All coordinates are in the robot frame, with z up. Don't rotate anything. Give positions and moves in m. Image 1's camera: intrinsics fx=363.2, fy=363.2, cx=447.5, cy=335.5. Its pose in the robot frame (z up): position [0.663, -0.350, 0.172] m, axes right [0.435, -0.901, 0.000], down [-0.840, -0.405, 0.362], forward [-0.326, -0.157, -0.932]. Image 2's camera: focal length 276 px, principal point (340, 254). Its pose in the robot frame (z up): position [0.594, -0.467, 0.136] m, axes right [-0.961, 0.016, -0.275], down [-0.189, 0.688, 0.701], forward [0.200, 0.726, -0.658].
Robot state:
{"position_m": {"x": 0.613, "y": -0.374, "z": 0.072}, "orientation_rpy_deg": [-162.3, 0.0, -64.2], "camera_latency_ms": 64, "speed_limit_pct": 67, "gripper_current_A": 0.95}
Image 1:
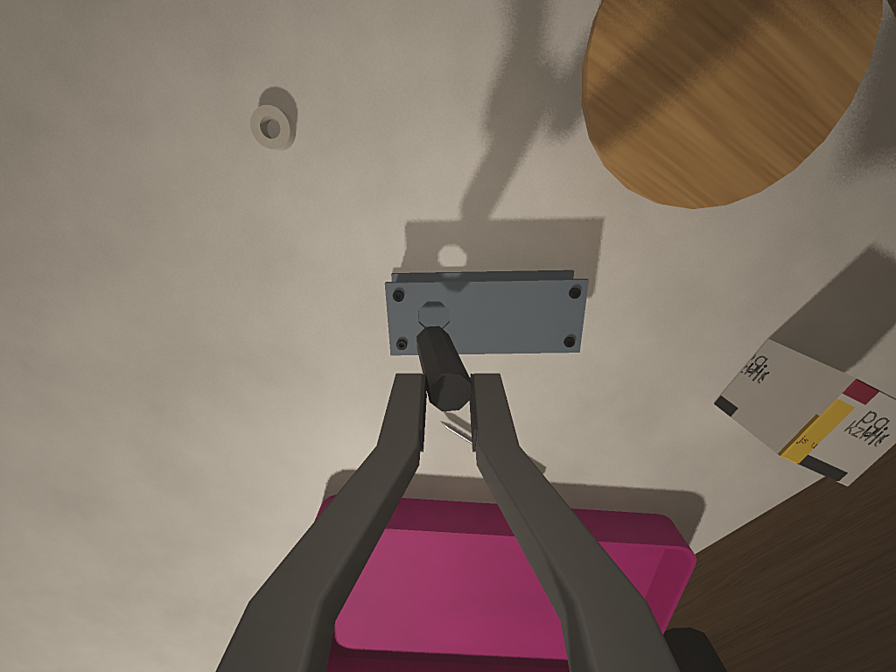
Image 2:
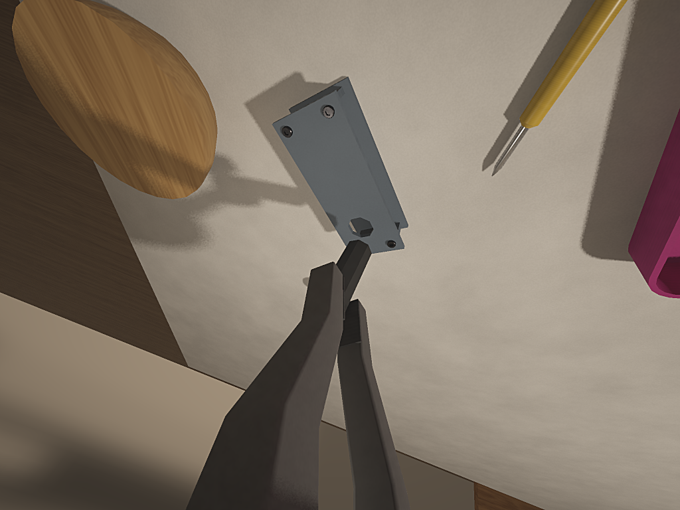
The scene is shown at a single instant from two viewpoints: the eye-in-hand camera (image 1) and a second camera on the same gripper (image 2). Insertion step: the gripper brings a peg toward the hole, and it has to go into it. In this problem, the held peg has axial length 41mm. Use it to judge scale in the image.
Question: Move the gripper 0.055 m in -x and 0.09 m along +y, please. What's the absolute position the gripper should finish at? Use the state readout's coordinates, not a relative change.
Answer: {"x": 0.558, "y": -0.284, "z": 0.072}

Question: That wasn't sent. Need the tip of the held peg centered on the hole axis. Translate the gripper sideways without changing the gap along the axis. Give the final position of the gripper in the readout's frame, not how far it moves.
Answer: {"x": 0.616, "y": -0.372, "z": 0.072}

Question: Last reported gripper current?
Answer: 0.95 A
